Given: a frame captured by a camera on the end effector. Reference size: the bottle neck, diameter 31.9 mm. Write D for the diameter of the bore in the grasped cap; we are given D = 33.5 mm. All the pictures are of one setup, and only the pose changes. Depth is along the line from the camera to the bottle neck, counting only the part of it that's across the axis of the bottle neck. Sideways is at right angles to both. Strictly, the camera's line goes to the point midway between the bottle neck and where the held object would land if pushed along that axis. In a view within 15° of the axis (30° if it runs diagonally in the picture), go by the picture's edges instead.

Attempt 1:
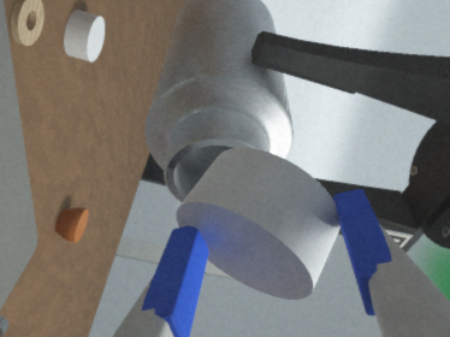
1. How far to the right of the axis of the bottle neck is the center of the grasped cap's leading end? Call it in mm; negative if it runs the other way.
15.7

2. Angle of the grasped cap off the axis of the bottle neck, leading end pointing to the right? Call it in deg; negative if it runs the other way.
30
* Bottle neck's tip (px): [218, 179]
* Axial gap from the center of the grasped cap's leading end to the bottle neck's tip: 11.6 mm

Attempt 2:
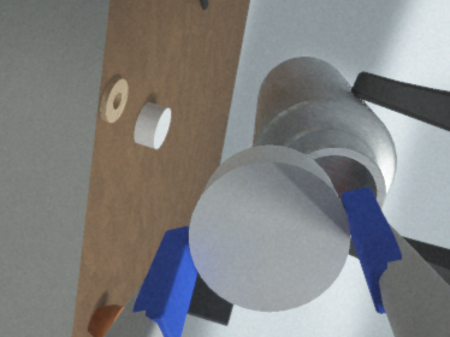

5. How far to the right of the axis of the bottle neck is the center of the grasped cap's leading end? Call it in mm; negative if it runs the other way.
-18.2

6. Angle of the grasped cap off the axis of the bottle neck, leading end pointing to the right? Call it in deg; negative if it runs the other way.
-1
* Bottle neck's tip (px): [331, 196]
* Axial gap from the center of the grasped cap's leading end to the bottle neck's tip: 4.9 mm

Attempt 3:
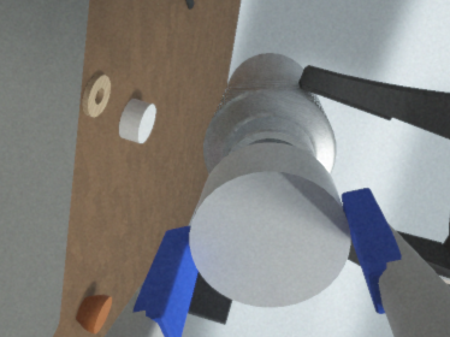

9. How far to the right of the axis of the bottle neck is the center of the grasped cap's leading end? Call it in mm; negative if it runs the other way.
0.0

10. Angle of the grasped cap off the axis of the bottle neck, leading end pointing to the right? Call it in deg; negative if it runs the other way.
0
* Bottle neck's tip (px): [269, 176]
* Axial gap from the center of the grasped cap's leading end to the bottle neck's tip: 18.9 mm

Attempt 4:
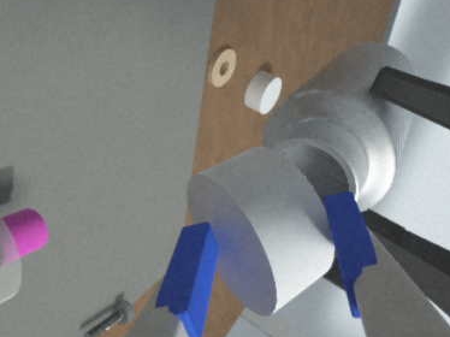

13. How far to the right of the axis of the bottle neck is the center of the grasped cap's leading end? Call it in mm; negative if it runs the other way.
-1.4

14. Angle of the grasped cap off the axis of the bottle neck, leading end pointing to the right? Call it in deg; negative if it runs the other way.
21
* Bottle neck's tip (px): [307, 182]
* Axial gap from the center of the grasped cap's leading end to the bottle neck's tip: 20.4 mm

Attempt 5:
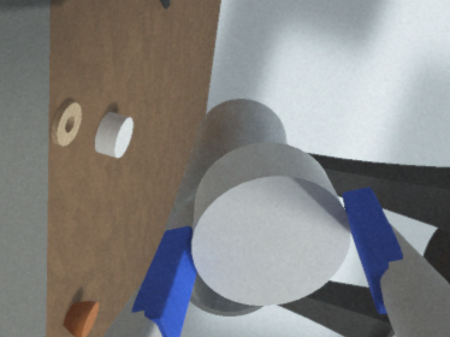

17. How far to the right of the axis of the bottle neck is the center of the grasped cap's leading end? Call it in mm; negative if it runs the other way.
9.3

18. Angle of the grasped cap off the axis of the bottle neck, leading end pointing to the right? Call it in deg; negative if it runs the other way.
-6
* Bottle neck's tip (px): [229, 283]
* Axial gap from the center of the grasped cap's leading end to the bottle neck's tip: 2.2 mm

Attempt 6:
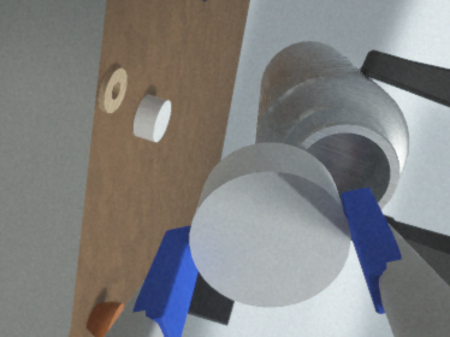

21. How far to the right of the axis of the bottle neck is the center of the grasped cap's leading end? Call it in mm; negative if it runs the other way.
-21.0

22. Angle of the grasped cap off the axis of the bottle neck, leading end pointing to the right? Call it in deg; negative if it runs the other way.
0
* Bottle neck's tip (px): [342, 177]
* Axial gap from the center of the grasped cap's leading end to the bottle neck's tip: 0.4 mm

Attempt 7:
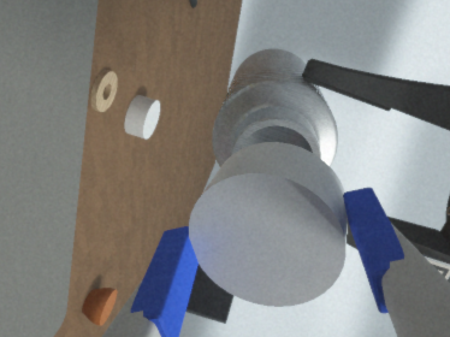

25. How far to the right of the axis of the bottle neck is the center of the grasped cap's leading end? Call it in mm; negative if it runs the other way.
0.1

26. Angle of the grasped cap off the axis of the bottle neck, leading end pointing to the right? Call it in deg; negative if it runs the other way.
11
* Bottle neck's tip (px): [275, 161]
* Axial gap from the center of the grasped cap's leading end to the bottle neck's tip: 28.2 mm

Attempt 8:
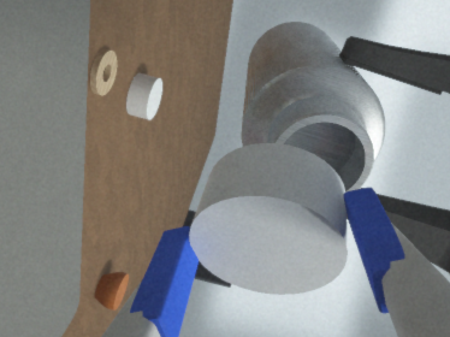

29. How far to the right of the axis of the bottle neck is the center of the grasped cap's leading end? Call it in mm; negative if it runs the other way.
-14.5

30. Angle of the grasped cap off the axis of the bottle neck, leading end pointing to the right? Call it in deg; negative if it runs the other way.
11
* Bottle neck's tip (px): [321, 162]
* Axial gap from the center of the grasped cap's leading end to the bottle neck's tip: 11.3 mm
